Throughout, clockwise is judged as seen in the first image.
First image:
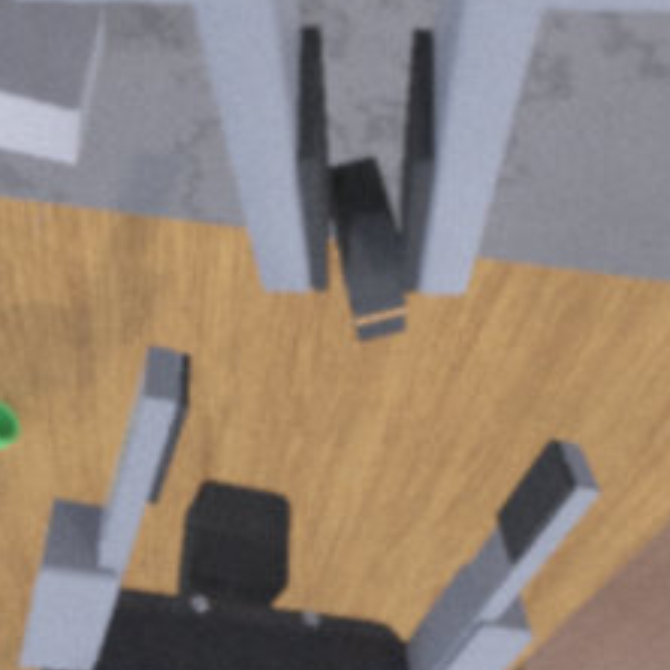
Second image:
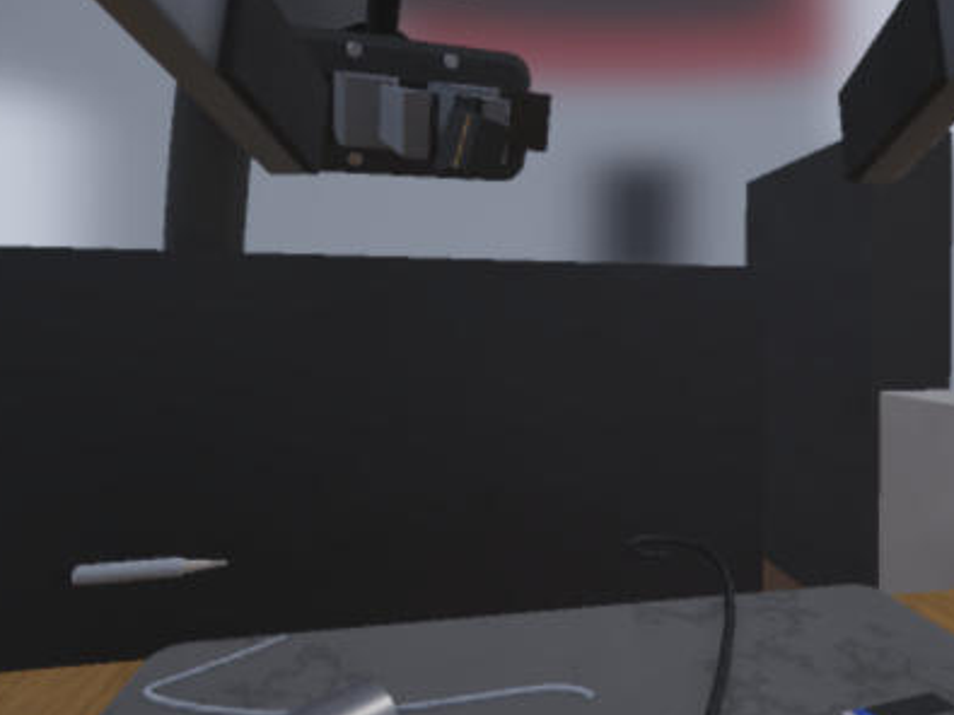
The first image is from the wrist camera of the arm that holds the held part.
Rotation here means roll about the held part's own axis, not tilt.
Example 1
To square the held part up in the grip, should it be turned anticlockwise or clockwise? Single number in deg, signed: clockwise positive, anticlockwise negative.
+14
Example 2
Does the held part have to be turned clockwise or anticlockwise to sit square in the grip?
clockwise
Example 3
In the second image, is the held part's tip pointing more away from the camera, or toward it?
toward
